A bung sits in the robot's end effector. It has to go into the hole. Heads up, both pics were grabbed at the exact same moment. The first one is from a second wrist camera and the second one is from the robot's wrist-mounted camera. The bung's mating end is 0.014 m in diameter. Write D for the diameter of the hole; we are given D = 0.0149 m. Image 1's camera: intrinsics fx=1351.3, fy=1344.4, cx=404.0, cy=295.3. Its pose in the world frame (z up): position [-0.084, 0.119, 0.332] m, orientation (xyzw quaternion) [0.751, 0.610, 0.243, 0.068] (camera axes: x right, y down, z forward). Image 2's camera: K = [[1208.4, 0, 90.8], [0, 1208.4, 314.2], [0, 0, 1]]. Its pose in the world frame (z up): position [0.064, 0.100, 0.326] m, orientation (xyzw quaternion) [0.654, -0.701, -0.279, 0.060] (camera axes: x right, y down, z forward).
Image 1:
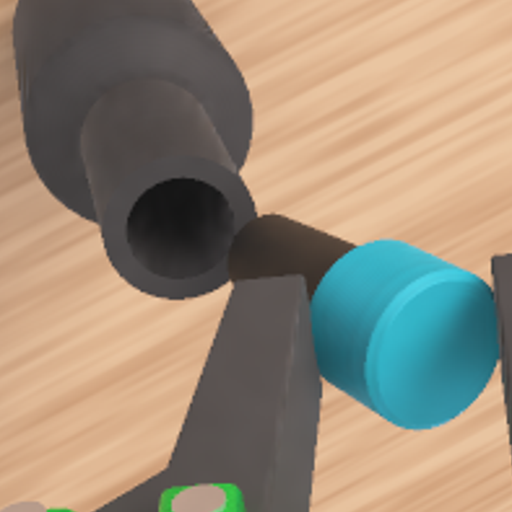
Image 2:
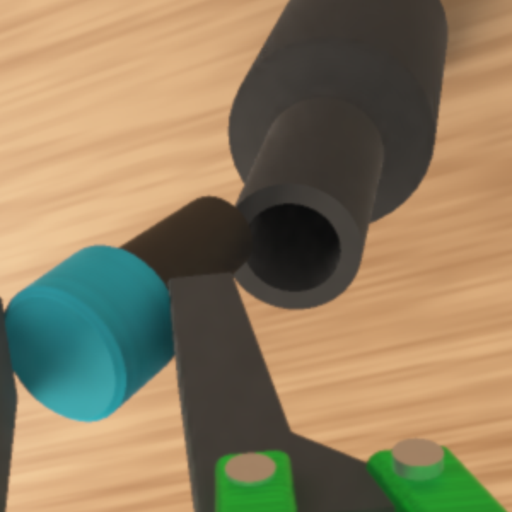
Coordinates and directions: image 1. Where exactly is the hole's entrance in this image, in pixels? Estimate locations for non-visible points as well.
(181, 229)

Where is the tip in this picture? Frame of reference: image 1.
(267, 257)

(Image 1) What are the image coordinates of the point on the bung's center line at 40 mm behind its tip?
(441, 353)

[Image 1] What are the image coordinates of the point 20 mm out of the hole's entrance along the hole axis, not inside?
(203, 286)

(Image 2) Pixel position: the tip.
(216, 233)

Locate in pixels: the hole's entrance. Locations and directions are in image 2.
(291, 248)

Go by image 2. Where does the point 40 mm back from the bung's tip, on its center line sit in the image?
(57, 358)

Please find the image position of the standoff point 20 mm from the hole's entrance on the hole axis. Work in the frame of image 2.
(270, 309)

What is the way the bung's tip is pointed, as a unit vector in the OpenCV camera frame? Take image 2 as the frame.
[0.57, -0.44, 0.69]

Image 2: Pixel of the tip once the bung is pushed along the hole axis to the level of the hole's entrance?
(223, 219)

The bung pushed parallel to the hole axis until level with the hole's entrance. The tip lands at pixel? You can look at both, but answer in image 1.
(260, 243)

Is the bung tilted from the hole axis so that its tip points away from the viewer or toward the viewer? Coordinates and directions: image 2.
toward

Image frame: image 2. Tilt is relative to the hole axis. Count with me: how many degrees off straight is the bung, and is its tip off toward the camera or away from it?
8.0 degrees, toward the camera.

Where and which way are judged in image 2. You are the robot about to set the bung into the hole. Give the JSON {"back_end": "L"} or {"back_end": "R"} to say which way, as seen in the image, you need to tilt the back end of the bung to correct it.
{"back_end": "R"}

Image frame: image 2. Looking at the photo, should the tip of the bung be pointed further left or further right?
It should be pointed further left.
